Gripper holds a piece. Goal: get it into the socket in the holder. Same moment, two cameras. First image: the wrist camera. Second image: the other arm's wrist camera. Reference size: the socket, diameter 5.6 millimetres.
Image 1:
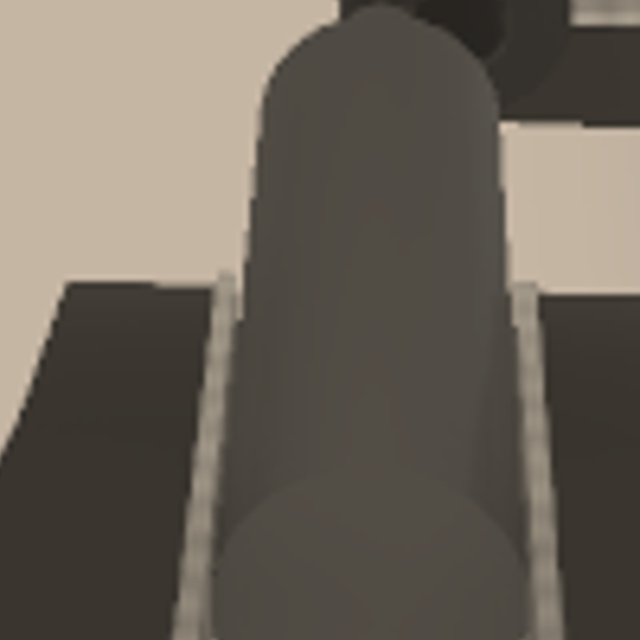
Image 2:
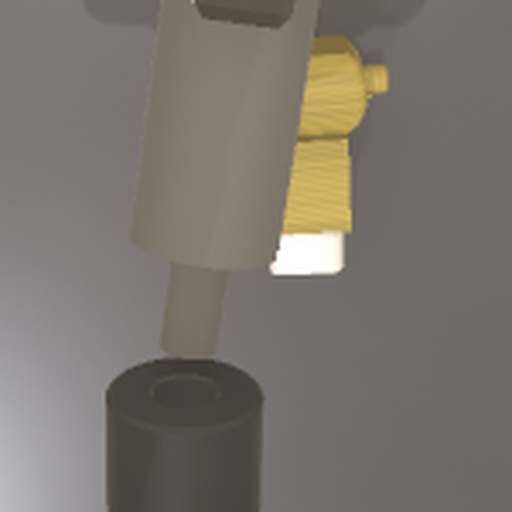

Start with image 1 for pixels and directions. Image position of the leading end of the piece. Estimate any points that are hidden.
[381, 43]
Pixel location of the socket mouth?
[459, 28]
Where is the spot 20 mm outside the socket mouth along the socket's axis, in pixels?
[501, 244]
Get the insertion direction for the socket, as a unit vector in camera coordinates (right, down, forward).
[-0.07, -0.43, 0.90]
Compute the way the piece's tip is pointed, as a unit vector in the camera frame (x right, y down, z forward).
[0.02, -0.30, 0.95]
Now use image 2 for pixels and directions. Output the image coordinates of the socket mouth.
[184, 390]
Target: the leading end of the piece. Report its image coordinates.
[187, 349]
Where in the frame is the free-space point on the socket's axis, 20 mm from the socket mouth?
[186, 168]
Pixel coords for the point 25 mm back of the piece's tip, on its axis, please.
[229, 70]
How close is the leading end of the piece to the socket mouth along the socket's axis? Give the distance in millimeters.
2 mm
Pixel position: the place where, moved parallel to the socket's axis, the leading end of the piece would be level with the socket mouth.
[187, 365]
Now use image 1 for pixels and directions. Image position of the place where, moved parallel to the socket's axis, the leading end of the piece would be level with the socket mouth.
[379, 28]
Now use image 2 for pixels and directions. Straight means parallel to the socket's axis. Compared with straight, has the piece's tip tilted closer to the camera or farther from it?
Closer to the camera.
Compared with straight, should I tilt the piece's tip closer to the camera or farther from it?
Farther from the camera.
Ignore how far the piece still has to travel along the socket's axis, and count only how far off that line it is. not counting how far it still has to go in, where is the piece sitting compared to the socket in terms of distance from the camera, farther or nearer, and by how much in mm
farther, 5 mm
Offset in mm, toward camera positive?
-5 mm
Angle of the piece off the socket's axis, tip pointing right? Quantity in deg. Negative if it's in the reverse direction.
-8
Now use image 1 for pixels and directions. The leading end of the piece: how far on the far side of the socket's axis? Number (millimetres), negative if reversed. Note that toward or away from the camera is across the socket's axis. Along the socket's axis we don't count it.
-1
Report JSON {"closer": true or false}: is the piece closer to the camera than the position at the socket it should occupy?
{"closer": true}
